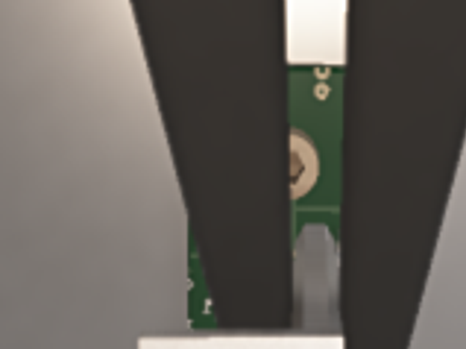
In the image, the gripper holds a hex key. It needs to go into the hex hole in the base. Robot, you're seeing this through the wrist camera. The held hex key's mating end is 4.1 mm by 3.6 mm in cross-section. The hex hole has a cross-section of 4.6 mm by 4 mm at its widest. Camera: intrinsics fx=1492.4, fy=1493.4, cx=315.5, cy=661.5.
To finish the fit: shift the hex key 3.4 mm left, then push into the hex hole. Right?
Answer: Yes. It's already straight, so go ahead.
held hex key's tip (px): (315, 242)
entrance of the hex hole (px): (286, 167)
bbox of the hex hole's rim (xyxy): [269, 150, 304, 184]
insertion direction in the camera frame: [0.00, -0.48, 0.88]
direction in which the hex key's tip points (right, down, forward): [0.00, -0.48, 0.88]
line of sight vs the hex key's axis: 13°
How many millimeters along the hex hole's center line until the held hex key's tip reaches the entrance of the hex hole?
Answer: Can't tell exactly from nearly end-on: about 23 to 43 mm. A look from the side would help.
